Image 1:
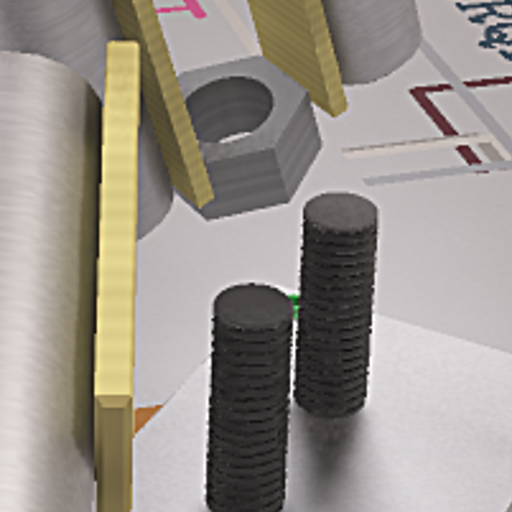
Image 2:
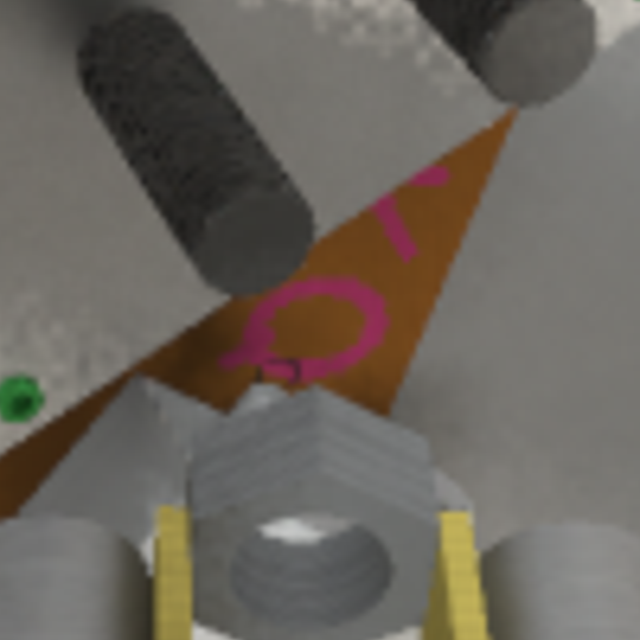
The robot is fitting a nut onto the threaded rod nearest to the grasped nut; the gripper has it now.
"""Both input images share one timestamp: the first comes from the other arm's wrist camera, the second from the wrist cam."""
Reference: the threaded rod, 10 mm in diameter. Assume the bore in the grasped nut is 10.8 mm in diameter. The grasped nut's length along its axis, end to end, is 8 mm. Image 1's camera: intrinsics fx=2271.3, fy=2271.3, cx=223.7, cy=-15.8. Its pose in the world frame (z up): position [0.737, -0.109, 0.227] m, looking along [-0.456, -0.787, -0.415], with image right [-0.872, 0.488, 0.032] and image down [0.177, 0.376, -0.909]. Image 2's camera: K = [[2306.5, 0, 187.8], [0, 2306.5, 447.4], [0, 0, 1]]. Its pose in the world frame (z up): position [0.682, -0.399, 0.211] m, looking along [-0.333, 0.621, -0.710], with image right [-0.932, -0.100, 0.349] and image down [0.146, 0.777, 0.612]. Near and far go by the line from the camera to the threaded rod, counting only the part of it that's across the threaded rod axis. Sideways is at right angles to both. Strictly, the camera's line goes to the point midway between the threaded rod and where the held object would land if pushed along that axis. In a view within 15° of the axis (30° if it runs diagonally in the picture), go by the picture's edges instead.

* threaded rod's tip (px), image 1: [253, 303]
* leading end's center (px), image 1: [242, 165]
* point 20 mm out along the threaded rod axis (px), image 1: [260, 155]
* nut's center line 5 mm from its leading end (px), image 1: [232, 132]
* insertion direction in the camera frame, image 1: [-0.03, 0.91, 0.41]
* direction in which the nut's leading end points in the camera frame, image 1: [0.22, 0.77, 0.60]
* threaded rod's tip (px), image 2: [257, 245]
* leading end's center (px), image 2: [303, 484]
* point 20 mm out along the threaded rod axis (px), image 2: [366, 406]
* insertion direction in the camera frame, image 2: [-0.35, -0.61, 0.71]
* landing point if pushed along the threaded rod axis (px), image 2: [190, 301]
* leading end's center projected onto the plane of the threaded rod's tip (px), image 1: [235, 332]
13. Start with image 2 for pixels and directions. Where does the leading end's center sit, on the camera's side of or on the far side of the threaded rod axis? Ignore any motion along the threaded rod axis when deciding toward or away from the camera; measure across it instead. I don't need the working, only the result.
far side
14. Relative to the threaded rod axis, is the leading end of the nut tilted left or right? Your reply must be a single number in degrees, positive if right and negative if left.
18
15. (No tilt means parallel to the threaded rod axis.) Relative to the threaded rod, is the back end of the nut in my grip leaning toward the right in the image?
No
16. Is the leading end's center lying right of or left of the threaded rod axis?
left
